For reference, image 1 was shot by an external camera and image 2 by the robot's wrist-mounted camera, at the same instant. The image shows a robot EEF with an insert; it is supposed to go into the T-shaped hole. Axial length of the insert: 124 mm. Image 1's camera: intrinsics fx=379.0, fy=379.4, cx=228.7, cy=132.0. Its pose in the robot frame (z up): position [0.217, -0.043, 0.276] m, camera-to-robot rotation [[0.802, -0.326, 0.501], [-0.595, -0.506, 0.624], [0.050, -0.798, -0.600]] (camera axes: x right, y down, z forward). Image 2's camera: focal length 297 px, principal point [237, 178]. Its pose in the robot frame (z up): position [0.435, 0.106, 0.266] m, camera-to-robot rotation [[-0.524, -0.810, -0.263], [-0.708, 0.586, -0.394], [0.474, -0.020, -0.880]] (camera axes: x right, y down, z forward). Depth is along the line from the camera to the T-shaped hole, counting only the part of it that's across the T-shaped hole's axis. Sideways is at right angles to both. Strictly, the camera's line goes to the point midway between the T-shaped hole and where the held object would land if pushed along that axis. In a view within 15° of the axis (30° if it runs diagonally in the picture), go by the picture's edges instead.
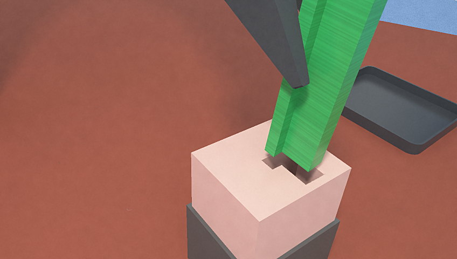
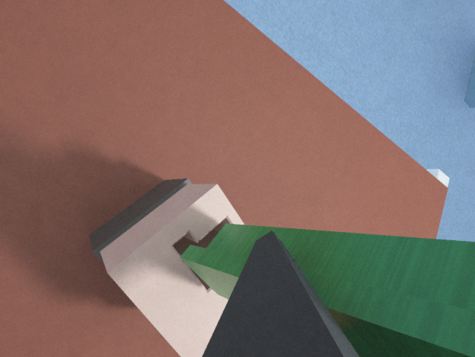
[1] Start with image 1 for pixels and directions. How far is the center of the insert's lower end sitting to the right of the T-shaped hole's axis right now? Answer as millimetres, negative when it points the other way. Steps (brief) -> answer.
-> Tip at [296, 154], T-shaped hole at [296, 163]
Gap along the axis ≈ 6.9 mm
Pushed straight in, it lands at [294, 162]
Its miss has a component of 2.3 px left
Scale that way ≈ 1.57 px/mm
Offset = 2.3 / 1.57 = 1.5 mm
So: -1.5
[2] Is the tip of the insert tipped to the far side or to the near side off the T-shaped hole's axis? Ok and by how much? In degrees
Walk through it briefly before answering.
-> Tip at [296, 154]
50 mm back along its center line: [317, 90]
If it were straight, that would be at [310, 85]
The difference has a component of 3.1 px to the near side
At about 0.88 px/mm, that's 3.1 / 0.88 = 3.5 mm
Its tail end leans asin(3.5 / 50) = 4° that way, so its tip points to the far side
So: far side, 4°
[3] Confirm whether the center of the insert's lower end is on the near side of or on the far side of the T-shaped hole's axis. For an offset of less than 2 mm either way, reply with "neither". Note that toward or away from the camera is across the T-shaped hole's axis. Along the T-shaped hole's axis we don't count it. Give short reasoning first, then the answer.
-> Image 1: tip at [296, 154], T-shaped hole at [296, 163]
Image 2: tip at [216, 253], T-shaped hole at [213, 248]
Let g be the gap along the axis, d the offset away from image 1's camera, and s the offset to the right in image 1
s ≈ -1.5 mm
In image 1 it looks 5.9 mm out along the axis: 0.76 g + 0.64 d = 5.9
In image 2 it looks 2.4 mm out along the axis: 0.44 g - 0.88 d - 0.18 s = 2.4
Solving: g = 6.9 mm, d = 1.0 mm
So: neither
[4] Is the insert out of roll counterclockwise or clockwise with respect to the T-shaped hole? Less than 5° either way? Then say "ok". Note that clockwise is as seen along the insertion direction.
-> counterclockwise
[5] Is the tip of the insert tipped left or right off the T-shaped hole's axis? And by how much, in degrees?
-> left, 5°
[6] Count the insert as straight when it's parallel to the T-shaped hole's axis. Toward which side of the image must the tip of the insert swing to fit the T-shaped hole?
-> Right
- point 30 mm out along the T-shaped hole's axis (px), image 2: [239, 260]
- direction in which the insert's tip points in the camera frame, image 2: [-0.55, 0.09, 0.83]
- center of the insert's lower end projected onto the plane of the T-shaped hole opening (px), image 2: [211, 250]
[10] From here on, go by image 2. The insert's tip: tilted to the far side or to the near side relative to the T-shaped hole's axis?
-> near side
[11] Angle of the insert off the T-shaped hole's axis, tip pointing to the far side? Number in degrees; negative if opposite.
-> -3
